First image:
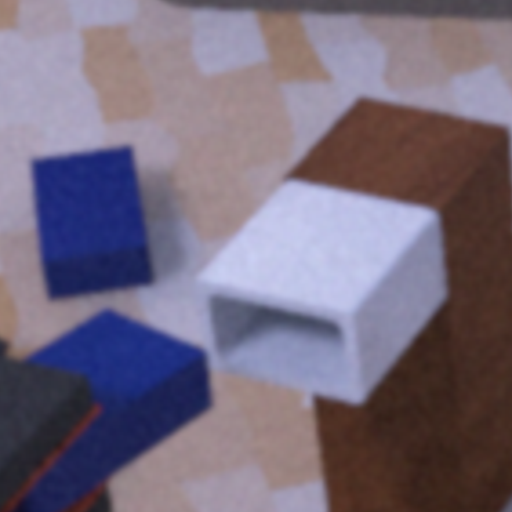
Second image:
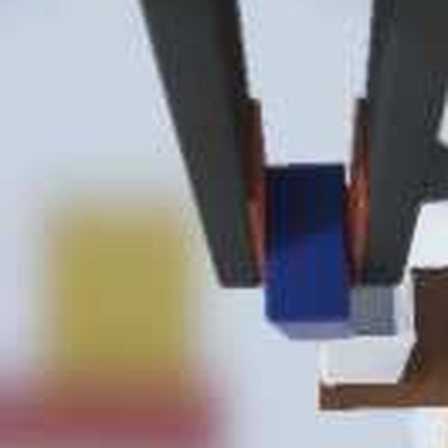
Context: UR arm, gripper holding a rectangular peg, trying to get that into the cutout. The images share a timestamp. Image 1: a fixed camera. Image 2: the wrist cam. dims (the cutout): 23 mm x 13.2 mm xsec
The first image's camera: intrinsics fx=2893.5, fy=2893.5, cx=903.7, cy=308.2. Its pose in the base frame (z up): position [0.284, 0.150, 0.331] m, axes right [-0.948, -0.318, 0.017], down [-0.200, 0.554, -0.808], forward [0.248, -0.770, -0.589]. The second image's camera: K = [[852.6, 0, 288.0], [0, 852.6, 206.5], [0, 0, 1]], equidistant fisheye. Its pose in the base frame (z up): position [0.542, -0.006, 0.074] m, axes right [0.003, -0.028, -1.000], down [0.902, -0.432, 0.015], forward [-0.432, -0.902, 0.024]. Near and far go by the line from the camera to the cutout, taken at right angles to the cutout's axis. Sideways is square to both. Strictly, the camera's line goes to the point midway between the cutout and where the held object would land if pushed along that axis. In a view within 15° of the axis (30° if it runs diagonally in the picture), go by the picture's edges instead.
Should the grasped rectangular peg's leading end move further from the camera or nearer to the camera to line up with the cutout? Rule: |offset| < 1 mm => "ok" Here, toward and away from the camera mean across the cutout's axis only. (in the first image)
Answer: further
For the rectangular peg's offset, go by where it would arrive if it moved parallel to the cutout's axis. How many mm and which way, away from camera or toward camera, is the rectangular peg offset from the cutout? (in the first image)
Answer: 2.7 mm toward the camera.
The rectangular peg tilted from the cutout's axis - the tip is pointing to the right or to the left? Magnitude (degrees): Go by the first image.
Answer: 12 degrees right
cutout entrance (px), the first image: [278, 341]
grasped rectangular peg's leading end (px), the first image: [161, 355]
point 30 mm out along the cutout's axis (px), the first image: [178, 457]
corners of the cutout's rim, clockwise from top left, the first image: [206, 291], [341, 322], [350, 390], [217, 360]
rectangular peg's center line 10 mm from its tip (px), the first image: [113, 387]
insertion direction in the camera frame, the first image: [0.32, -0.55, 0.77]
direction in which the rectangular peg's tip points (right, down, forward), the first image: [0.52, -0.45, 0.73]
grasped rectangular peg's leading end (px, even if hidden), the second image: [319, 279]
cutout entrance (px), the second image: [366, 278]
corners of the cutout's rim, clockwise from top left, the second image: [331, 224], [397, 223], [403, 335], [333, 336]
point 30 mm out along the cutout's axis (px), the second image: [377, 211]
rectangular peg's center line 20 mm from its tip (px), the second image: [313, 261]
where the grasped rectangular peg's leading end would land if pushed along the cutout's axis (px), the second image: [319, 316]
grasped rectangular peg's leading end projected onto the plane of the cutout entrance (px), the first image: [228, 283]
